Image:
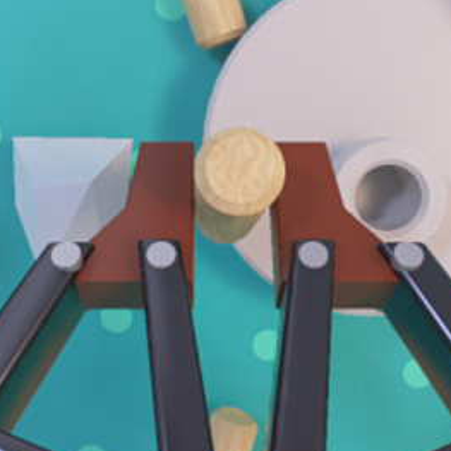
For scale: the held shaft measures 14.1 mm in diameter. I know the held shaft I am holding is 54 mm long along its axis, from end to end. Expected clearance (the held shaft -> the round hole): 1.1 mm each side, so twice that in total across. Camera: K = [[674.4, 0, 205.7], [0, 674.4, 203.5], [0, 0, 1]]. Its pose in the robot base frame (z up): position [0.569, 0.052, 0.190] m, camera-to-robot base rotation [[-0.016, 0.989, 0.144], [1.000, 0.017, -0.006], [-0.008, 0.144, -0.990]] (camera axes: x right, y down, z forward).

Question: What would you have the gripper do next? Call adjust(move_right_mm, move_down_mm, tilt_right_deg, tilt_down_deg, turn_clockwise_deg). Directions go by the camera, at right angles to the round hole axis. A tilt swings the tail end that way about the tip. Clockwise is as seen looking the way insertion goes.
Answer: adjust(39.1, -3.1, -1, 17, 0)

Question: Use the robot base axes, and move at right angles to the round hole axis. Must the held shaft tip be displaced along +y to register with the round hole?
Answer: yes

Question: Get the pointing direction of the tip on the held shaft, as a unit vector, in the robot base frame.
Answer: [0.29, -0.02, -0.96]

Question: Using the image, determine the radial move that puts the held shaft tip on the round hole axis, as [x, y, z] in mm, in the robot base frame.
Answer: [-3.8, 39.1, 0.0]
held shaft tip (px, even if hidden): (225, 214)
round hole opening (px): (389, 198)
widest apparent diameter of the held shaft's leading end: 46 px
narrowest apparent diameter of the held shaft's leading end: 45 px
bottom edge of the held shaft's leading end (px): (225, 237)
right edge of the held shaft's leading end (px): (248, 214)
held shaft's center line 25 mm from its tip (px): (230, 197)
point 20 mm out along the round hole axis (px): (414, 211)
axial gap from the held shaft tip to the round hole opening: 4 mm
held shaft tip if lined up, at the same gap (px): (394, 201)
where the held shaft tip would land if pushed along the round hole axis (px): (224, 211)
